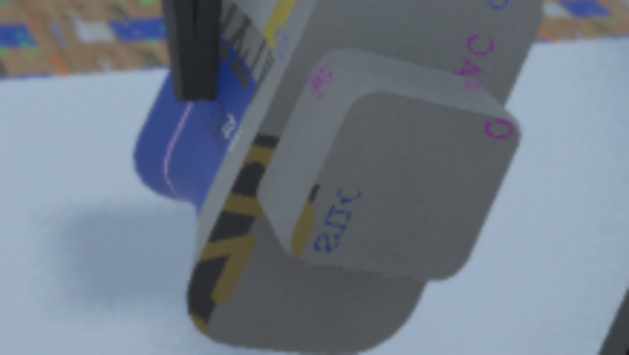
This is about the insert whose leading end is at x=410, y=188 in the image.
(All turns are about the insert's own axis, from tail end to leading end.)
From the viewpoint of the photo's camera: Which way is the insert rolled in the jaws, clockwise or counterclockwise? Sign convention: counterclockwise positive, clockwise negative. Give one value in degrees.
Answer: -16
